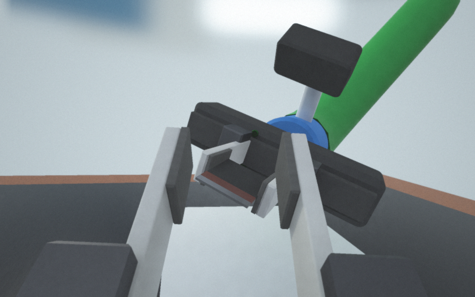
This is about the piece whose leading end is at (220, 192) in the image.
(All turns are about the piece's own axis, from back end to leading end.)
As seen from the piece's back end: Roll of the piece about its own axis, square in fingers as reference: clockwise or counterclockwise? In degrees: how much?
counterclockwise, 2°
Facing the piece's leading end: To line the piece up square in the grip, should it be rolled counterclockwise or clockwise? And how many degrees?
counterclockwise, 2°
